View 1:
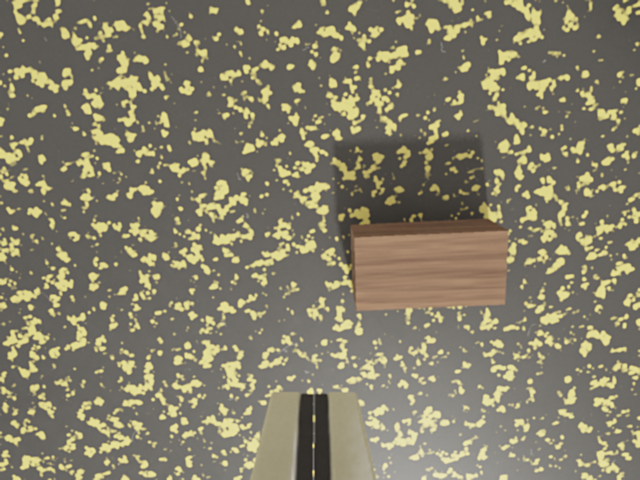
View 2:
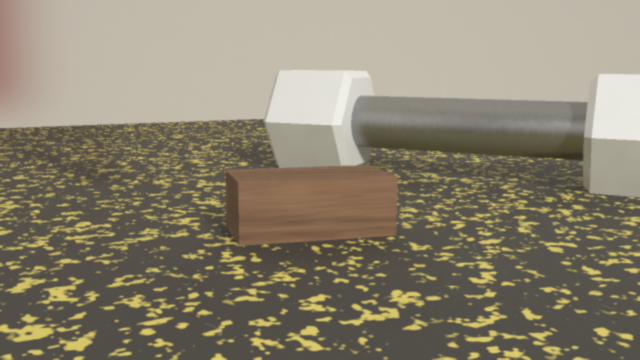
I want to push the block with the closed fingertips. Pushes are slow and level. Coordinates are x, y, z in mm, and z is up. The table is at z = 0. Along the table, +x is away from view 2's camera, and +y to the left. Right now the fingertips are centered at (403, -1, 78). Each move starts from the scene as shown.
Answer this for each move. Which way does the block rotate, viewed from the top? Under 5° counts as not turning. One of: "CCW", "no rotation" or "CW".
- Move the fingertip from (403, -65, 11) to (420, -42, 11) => CCW
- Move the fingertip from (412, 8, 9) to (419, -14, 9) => no rotation
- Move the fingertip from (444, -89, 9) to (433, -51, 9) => no rotation
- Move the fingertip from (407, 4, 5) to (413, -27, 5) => CCW
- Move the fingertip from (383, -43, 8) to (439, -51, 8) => CCW
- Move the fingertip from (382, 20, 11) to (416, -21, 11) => no rotation
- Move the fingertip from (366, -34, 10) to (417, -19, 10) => CW
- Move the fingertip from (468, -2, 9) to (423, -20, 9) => CCW
